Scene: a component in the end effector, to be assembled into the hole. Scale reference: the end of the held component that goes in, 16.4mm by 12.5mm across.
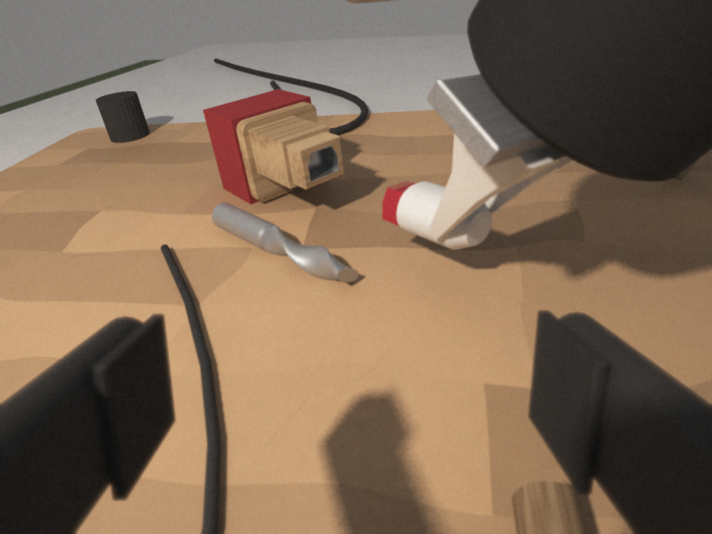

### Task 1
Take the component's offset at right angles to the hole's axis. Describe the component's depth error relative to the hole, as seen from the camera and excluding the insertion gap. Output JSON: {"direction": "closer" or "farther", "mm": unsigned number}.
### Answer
{"direction": "farther", "mm": 2.5}
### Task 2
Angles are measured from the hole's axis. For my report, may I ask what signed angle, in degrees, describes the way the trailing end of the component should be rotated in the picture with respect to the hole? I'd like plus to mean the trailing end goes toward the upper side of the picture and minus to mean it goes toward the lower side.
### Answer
-1.9°
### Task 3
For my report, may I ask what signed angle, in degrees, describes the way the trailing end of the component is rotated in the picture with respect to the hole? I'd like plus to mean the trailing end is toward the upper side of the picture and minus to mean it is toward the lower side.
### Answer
+1.9°
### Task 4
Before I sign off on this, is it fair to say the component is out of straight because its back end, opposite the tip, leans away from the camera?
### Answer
Yes
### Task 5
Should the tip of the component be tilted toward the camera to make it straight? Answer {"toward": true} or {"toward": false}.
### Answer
{"toward": false}
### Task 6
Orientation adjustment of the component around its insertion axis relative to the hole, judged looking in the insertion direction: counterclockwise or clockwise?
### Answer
counterclockwise
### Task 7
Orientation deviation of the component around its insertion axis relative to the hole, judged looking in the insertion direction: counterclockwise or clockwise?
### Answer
clockwise
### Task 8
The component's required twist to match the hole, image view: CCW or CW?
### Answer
CCW
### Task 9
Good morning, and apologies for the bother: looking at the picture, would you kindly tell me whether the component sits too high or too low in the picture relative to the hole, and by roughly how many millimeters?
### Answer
Too low, by 2.8 mm
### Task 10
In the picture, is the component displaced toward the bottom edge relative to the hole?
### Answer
Yes
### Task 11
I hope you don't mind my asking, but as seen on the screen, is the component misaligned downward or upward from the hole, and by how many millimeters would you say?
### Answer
Downward, 2.8 mm
